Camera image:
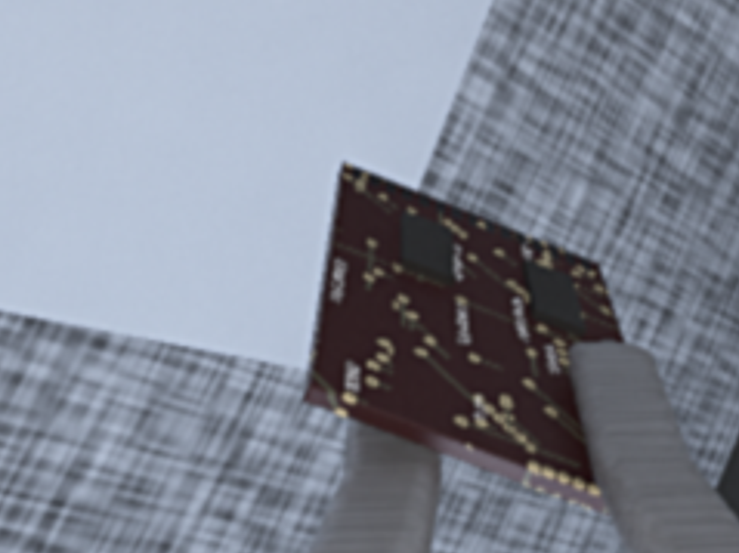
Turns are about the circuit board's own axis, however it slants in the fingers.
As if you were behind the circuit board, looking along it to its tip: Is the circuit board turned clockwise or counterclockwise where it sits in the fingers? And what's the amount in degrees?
clockwise, 24°

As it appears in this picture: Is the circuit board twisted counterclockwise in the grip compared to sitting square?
no
